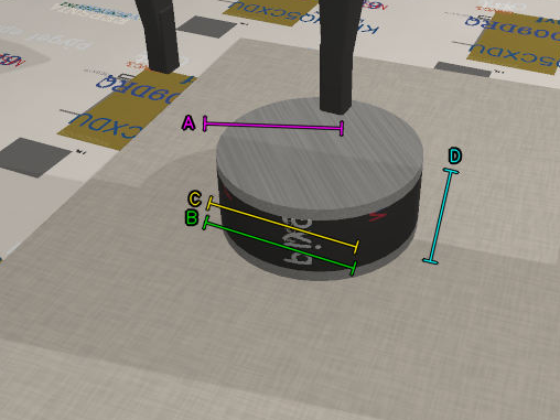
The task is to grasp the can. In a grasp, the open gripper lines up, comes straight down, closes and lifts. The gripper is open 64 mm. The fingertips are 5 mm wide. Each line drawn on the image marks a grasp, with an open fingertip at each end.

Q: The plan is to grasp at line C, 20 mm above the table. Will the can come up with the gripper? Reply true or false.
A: false
